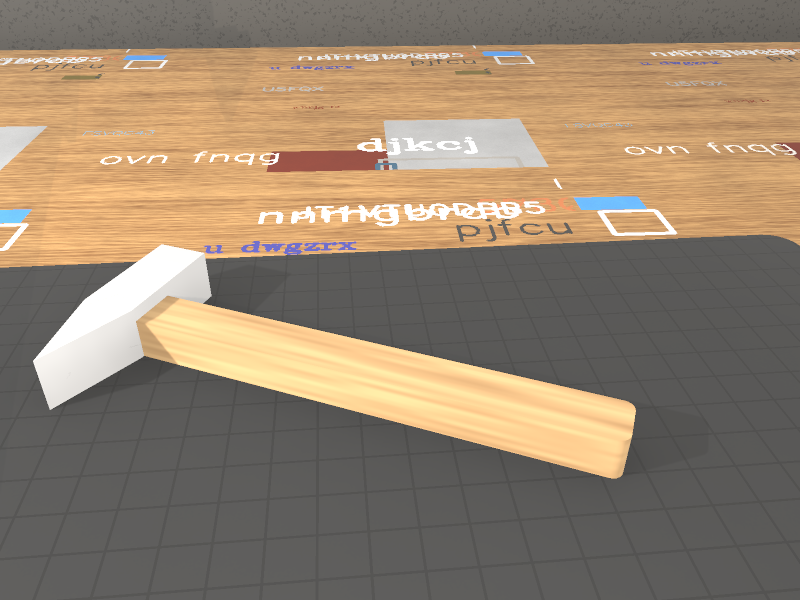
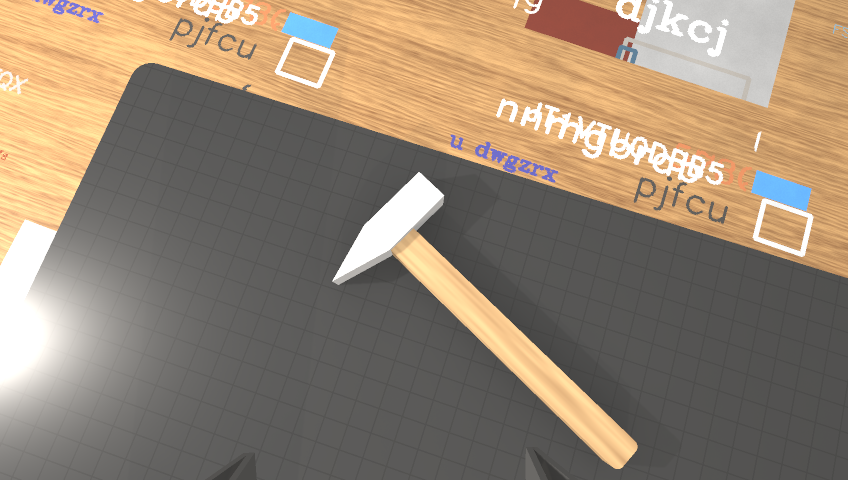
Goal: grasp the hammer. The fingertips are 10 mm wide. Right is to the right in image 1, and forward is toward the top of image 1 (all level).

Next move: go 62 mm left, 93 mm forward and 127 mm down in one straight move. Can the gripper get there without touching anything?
Yes
